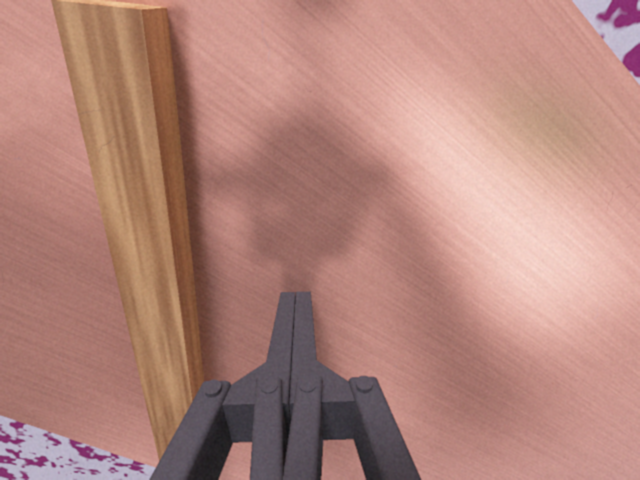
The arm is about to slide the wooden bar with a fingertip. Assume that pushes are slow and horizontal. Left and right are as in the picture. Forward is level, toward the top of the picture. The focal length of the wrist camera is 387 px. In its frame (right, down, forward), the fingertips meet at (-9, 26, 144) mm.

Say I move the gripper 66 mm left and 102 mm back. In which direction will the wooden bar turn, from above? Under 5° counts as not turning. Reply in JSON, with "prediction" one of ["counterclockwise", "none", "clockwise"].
{"prediction": "clockwise"}

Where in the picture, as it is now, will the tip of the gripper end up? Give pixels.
(173, 460)

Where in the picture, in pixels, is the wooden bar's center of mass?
(164, 318)
